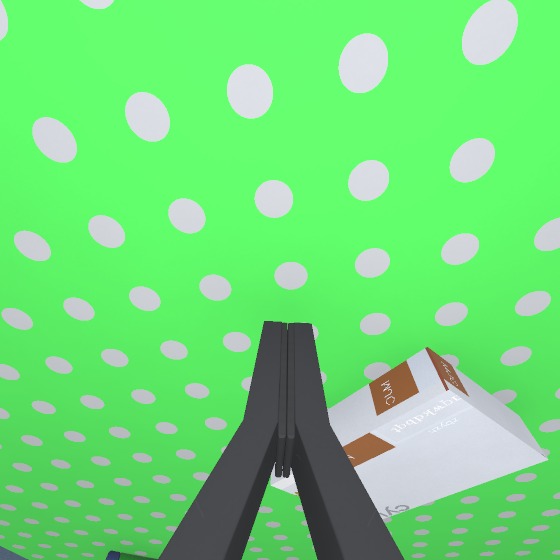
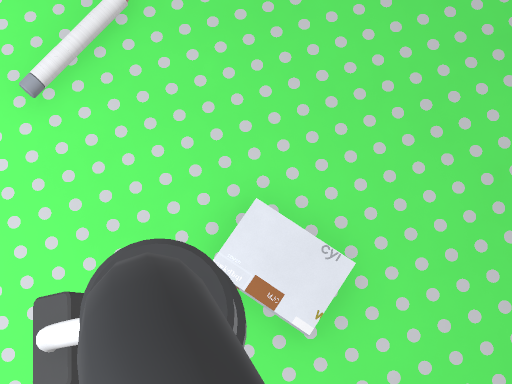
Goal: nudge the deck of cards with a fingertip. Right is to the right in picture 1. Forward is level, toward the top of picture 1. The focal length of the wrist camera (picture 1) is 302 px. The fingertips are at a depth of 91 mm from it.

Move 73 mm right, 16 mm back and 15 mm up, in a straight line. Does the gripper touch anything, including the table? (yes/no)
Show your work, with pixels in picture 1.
Path of the gripper's tip: [286, 343] to [544, 427]
Height above the table: 13 mm to 28 mm
Nothing is in the way.
Answer: no

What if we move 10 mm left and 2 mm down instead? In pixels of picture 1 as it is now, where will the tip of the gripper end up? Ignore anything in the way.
[254, 338]

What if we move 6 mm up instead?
[285, 360]

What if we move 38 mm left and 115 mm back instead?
[210, 501]

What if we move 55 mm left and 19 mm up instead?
[68, 394]
